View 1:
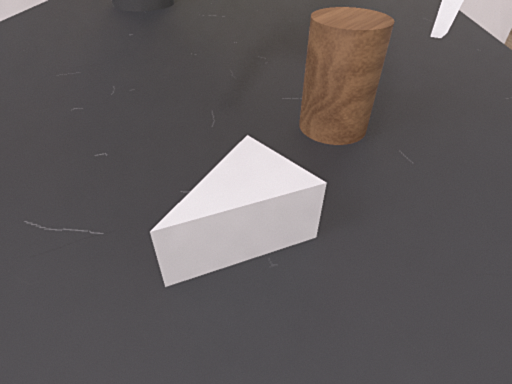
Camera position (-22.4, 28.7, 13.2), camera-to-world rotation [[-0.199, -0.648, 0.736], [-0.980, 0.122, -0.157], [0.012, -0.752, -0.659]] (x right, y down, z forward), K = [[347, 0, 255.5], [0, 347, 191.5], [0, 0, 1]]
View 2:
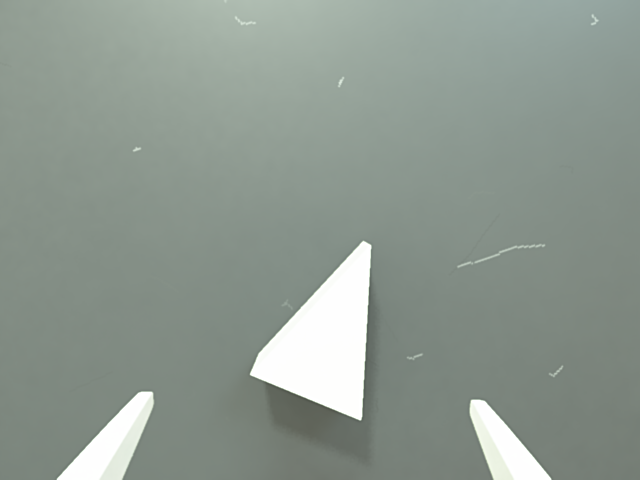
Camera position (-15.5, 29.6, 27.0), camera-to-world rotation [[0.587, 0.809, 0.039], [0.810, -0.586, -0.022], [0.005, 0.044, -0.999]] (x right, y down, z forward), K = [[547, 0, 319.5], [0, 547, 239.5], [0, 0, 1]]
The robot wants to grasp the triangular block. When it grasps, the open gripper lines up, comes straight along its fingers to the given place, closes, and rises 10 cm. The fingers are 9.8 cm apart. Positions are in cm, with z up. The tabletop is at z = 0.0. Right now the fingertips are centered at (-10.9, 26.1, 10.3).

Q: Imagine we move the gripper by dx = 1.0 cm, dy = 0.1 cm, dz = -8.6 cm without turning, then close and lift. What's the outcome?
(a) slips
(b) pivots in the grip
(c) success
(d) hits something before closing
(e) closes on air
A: c
